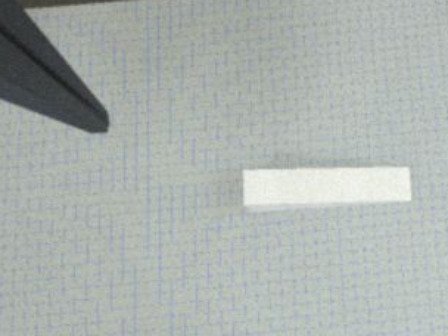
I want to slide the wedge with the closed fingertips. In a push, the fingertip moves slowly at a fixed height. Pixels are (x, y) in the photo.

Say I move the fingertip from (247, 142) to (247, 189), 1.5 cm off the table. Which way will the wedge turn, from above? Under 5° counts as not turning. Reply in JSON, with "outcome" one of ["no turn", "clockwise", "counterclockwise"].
{"outcome": "counterclockwise"}

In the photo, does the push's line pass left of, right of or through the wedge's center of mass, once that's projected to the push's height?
Left of it

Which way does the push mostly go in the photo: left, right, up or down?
down
